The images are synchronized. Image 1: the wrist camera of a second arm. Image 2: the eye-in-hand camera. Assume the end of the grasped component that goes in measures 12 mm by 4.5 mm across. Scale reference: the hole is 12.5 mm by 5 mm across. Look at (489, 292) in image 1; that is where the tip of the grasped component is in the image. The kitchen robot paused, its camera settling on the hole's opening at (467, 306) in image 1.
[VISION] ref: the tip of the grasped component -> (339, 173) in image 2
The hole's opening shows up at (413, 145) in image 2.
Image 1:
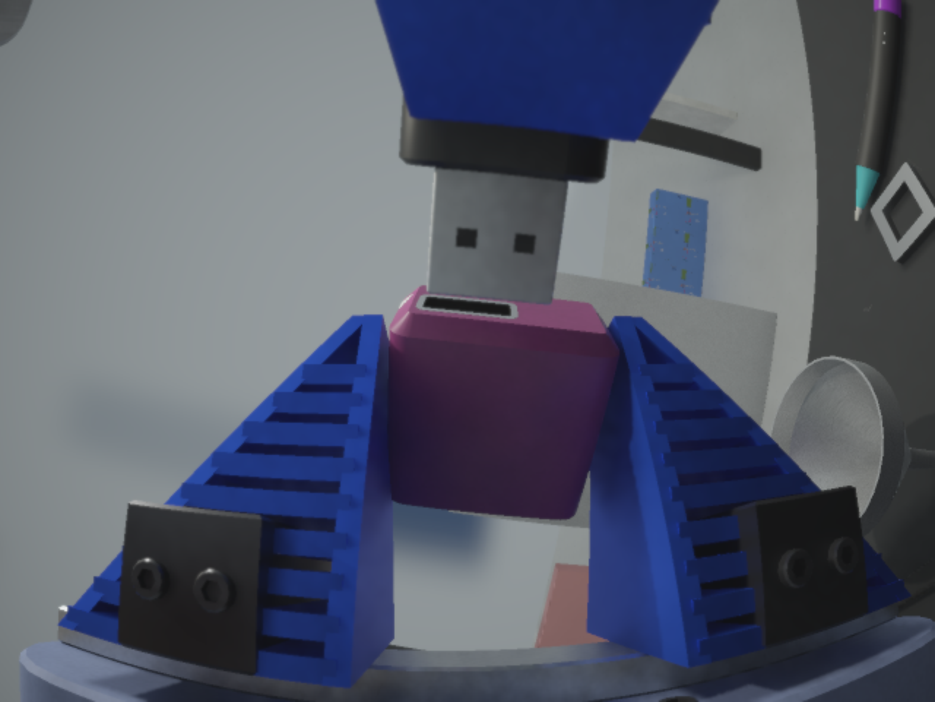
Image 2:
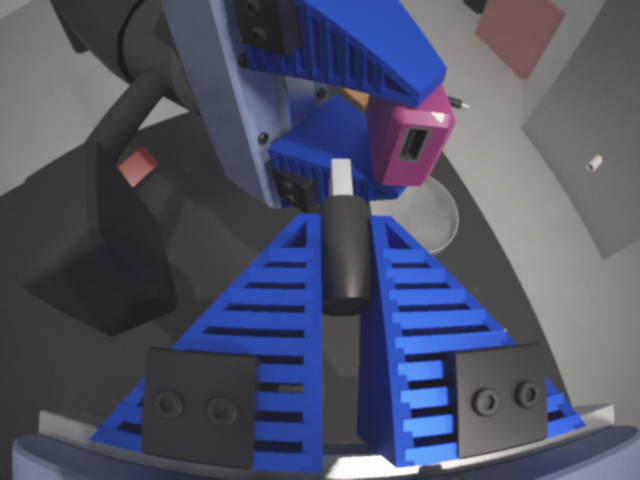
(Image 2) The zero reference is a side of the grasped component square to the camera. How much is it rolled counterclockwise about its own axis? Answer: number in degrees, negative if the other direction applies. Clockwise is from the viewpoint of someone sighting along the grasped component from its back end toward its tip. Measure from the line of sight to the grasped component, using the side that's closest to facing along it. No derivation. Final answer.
-6

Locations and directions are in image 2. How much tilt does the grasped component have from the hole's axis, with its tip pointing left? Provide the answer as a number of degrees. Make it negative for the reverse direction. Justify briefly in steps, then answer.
Tip at (339, 173)
30 mm back along its center line: (344, 289)
If it were straight, that would be at (343, 289)
The difference has a component of 1.2 px right
At about 4.69 px/mm, that's 1.2 / 4.69 = 0.3 mm
Its back end leans asin(0.3 / 30) = 1° that way, so its tip points left
Final answer: 1
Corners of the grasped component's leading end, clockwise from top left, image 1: (430, 280), (546, 292), (552, 306), (425, 294)
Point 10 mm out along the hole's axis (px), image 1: (473, 237)
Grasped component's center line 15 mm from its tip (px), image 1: (504, 138)
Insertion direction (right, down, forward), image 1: [-0.07, 0.90, 0.43]
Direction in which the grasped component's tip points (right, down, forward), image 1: [-0.07, 0.90, 0.42]
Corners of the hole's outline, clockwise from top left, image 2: (410, 128), (428, 130), (415, 160), (399, 158)
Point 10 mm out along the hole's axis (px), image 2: (419, 175)
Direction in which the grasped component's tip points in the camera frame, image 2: [0.01, -0.91, 0.42]
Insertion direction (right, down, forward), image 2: [0.01, -0.91, 0.42]
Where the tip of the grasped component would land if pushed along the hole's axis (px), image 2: (337, 146)
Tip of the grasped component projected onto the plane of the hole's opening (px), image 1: (480, 372)
